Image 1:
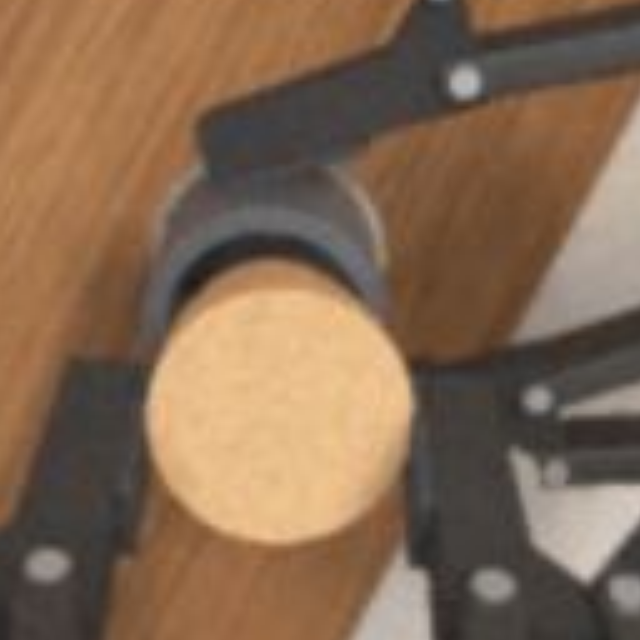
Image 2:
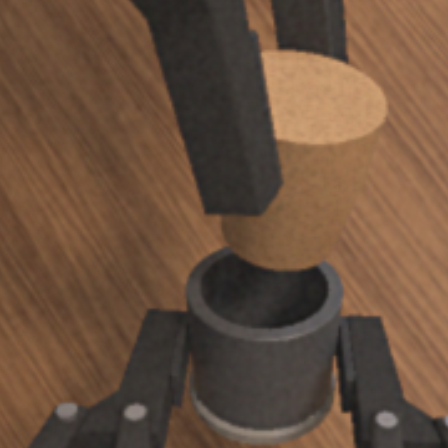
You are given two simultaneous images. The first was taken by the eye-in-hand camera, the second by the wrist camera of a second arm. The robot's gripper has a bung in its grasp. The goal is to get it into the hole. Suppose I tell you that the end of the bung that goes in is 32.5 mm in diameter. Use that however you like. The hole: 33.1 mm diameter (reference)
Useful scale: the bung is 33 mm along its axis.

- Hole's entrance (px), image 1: [266, 329]
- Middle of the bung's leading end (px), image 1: [271, 349]
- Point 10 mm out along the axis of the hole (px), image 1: [265, 352]
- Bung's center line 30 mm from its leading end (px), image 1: [280, 413]
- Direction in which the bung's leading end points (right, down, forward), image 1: [-0.08, -0.43, 0.90]
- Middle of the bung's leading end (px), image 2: [279, 230]
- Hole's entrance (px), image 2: [264, 285]
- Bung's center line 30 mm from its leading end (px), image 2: [297, 108]
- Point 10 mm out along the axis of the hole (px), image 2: [265, 253]
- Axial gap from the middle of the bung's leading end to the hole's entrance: 17.8 mm
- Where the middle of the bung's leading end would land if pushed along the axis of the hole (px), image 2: [277, 290]
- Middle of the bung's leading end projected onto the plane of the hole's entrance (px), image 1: [271, 308]
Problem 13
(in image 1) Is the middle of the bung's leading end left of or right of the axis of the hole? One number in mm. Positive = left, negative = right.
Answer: -0.8
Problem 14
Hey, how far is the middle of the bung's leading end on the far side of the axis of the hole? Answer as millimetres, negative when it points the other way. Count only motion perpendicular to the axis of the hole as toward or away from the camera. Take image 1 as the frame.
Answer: -3.7
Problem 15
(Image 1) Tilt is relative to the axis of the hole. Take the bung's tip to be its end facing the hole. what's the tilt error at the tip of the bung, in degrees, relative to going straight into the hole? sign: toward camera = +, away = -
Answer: -6°
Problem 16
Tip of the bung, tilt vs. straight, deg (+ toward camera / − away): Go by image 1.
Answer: -6°
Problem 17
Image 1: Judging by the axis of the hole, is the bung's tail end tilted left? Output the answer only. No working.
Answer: No
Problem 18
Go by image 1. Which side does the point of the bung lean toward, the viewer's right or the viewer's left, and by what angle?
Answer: The viewer's left, 3°
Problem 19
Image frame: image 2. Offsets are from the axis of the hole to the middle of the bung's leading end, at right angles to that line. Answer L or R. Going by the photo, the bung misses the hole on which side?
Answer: R
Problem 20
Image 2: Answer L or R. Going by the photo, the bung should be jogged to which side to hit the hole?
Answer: L
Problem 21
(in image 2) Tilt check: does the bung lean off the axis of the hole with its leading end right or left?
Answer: Left
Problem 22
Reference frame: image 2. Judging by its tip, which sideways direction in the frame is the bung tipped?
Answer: Left
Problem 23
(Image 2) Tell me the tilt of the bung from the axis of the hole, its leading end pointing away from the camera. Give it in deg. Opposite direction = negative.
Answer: 4
